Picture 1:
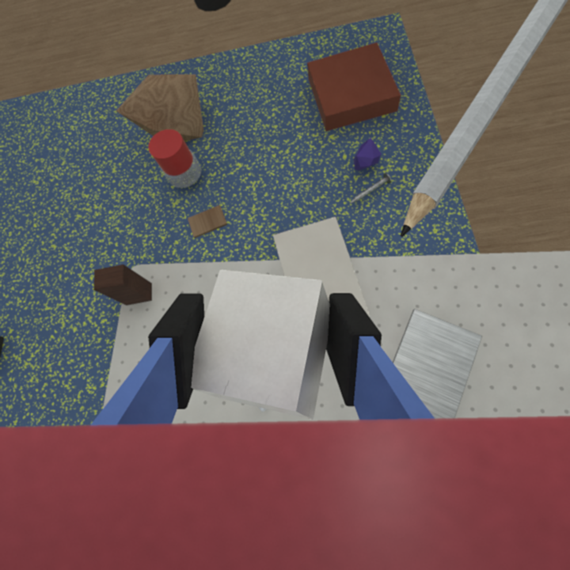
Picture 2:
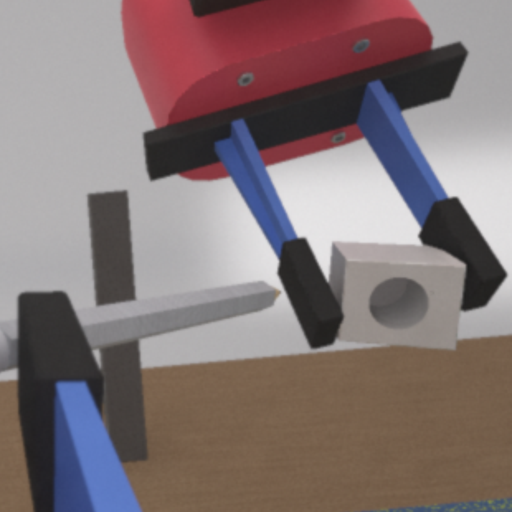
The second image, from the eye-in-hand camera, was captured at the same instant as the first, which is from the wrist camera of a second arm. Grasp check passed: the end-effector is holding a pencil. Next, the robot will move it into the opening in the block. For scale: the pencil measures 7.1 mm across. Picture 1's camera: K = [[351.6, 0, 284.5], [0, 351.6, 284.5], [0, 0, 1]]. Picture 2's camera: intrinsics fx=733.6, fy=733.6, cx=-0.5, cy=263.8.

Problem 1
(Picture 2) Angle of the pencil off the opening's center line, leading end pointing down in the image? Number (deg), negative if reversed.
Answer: 6
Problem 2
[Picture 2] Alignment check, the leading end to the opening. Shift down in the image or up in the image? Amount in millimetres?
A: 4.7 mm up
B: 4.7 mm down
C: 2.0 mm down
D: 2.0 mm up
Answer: B
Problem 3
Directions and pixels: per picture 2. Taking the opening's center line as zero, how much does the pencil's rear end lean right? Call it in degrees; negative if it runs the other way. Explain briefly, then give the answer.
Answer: Leading end at (279, 292)
50 mm back along its center line: (182, 311)
If it were straight, that would be at (295, 353)
The difference has a component of 114.9 px left
At about 5.7 px/mm, that's 114.9 / 5.7 = 20.2 mm
Its rear end leans asin(20.2 / 50) = 24° that way, so its leading end points right
So: -24
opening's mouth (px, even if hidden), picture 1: (281, 291)
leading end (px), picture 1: (401, 236)
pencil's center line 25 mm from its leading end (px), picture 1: (450, 159)
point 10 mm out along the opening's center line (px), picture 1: (289, 259)
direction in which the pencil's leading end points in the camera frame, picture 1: [-0.56, 0.82, -0.12]
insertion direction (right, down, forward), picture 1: [-0.22, 0.90, -0.37]
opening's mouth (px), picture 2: (398, 303)
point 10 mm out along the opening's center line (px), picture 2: (407, 313)
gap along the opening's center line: 17.0 mm
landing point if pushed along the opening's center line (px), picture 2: (276, 278)
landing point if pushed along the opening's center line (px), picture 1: (394, 297)
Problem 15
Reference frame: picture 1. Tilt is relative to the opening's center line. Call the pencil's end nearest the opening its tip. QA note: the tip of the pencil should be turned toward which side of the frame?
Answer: Right
